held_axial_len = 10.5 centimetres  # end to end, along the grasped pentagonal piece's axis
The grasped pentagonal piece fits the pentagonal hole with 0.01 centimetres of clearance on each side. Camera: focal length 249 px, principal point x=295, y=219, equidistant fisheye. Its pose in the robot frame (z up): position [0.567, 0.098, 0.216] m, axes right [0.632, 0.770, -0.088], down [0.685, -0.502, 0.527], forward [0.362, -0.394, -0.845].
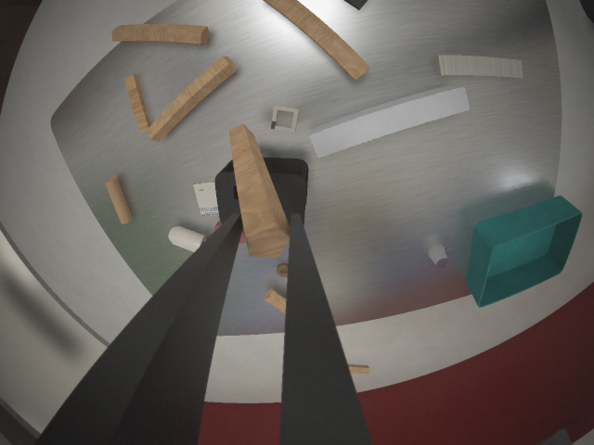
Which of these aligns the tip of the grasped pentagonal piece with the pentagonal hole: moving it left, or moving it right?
left
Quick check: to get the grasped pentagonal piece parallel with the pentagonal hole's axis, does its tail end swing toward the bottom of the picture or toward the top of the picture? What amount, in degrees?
up, 9 degrees
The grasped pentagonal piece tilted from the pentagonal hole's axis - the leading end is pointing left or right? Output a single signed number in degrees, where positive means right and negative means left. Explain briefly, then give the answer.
Leading end at x=240, y=135
50 mm back along its center line: x=248, y=169
If it were straight, that would be at x=212, y=158
The difference has a component of 32.0 px right
At about 1.8 px/mm, that's 32.0 / 1.8 = 17.8 mm
Its tail end leans asin(17.8 / 50) = 21° that way, so its leading end points left
So: -21
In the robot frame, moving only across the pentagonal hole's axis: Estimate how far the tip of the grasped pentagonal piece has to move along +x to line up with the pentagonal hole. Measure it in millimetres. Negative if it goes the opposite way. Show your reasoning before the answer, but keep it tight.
Move right ≈ -5.5 mm, along [0.63, 0.77, 0.00]
Move toward the bottom of the picture ≈ 49.7 mm, along [0.77, -0.63, 0.00]
x: -5.5 × 0.63 + 49.7 × 0.77 = 34.8 mm
So: +34.8
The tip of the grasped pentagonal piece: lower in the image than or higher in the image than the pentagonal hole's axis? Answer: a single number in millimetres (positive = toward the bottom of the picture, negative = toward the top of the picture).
-49.7
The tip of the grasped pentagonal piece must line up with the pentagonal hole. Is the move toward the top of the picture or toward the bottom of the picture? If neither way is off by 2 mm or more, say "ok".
down
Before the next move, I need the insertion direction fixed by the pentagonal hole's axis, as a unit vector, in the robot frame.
[0.00, 0.00, -1.00]
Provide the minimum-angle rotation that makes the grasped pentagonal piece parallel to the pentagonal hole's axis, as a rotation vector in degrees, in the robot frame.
[10, -20, 0]
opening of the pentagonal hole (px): x=242, y=193
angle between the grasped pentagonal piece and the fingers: 21 degrees
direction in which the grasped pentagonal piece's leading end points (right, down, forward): [-0.27, -0.63, 0.72]
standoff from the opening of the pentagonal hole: 10.0 mm
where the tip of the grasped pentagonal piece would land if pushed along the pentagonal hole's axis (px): x=244, y=132
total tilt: 23 degrees
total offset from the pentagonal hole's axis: 50.0 mm
